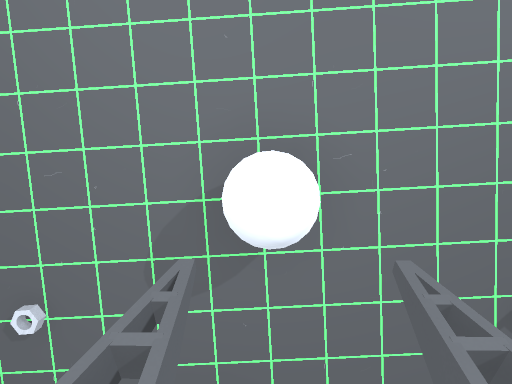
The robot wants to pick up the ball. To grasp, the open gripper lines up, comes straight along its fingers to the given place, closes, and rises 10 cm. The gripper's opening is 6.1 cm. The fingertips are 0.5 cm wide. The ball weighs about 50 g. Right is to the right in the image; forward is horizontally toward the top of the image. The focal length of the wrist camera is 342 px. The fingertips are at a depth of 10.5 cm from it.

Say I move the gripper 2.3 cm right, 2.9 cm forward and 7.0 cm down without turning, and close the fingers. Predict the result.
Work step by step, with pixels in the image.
Open fingertips: (267, 164) and (389, 165)
Their height above the table: 4.3 cm
Way in: a finger hits the ball at (267, 175).
Answer: A finger hits the ball on the way in.

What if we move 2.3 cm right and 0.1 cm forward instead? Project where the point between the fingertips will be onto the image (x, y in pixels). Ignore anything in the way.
(370, 262)

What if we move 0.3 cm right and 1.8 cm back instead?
(304, 322)

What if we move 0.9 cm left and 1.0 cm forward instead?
(263, 234)
